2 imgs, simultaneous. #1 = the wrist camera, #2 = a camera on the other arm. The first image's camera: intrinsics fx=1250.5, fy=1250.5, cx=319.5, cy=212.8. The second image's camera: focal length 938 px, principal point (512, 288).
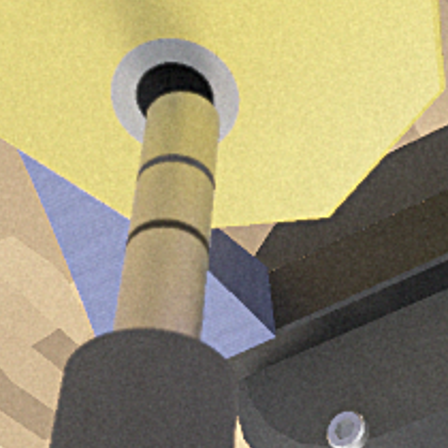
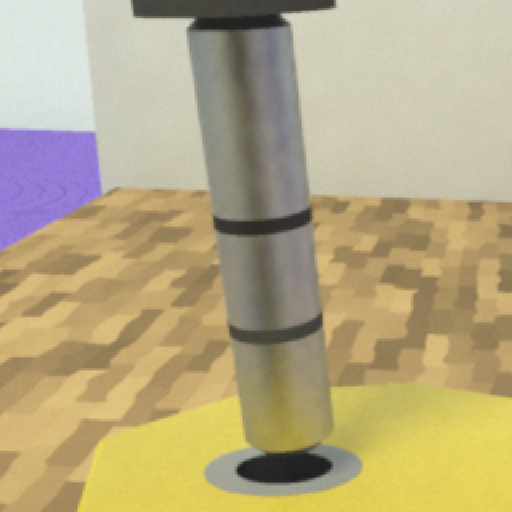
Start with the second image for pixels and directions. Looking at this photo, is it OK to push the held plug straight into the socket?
Not yet. Tilt the held plug's back end 6° right and 10° to the far side, pivoting on its tip. Shift the held plug 1 mm to the far side. Then guide it straight in.
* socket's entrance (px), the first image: (175, 97)
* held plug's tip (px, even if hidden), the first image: (184, 114)
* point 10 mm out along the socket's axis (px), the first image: (156, 153)
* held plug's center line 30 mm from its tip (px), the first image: (150, 386)
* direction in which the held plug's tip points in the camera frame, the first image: [0.00, -0.68, 0.73]
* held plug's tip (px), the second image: (291, 441)
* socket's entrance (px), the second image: (284, 467)
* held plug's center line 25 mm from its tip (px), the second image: (247, 92)
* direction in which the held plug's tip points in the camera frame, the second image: [0.03, 0.94, 0.34]
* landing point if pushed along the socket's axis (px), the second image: (291, 472)
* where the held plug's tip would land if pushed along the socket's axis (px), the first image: (188, 102)
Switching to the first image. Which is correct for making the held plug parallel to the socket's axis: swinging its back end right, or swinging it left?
left
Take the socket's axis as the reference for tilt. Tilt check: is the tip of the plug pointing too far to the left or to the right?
left
